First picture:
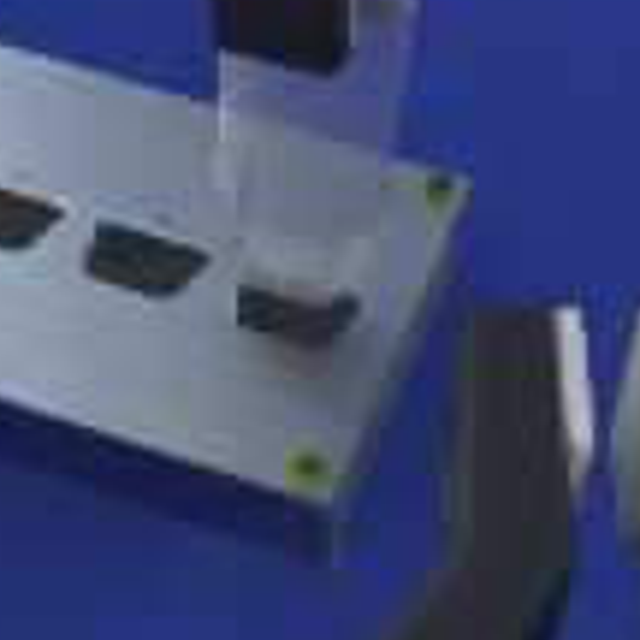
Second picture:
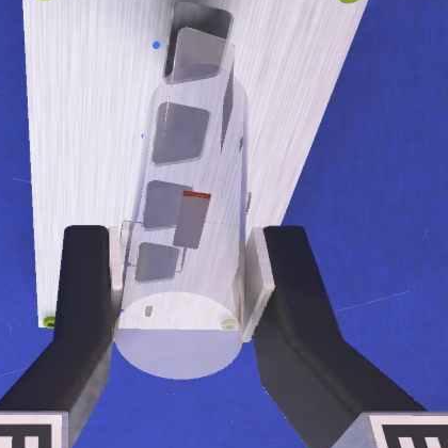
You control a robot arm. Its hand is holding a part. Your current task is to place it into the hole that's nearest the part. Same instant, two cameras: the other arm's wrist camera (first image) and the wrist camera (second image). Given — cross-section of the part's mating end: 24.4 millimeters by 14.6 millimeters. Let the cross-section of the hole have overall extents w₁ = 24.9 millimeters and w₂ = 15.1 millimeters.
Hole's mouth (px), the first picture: [292, 306]
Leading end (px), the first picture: [292, 273]
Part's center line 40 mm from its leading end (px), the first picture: [309, 96]
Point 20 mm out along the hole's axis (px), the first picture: [293, 237]
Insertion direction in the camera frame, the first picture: [-0.05, 0.59, 0.81]
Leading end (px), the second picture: [201, 68]
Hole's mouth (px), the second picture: [197, 45]
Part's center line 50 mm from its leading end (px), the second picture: [188, 211]
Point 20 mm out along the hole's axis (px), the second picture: [205, 93]
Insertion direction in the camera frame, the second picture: [0.01, -0.80, 0.60]
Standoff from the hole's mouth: 10 mm
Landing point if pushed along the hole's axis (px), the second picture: [197, 45]
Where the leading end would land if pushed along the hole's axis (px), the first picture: [291, 306]
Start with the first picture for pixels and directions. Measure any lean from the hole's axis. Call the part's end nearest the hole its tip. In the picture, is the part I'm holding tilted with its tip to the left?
Yes
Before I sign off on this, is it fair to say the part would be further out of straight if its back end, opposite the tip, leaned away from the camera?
Yes
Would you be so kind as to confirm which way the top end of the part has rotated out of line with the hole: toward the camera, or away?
Away
